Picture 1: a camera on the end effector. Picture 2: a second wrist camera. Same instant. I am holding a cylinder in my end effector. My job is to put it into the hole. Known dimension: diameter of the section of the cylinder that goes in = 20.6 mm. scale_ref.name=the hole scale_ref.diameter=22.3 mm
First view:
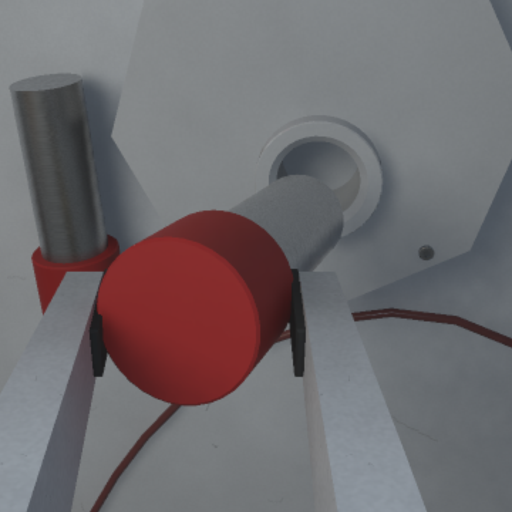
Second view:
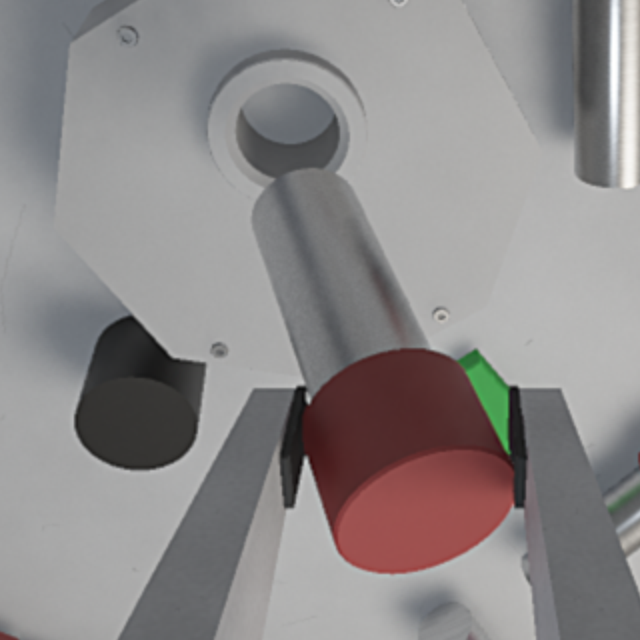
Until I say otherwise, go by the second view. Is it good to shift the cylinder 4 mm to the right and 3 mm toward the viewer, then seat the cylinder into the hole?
No. That move goes the wrong way. Tilt the cylinder's back end 13° to the left and 8° toward the viewer, pivoting on its tip. Shift the cylinder 4 mm to the left and 3 mm toward the viewer. Then slide it straight in.
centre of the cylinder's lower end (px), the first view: (299,218)
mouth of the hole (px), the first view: (317,183)
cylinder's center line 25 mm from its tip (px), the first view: (267,245)
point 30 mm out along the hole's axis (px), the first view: (313,229)
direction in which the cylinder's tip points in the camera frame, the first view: [0.33, -0.21, 0.92]
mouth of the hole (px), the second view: (288,136)
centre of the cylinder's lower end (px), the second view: (305,215)
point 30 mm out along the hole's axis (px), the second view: (286,198)
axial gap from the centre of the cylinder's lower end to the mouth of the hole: 31 mm
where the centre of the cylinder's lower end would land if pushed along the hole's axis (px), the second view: (304,149)
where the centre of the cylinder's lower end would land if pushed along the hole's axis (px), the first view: (305,172)
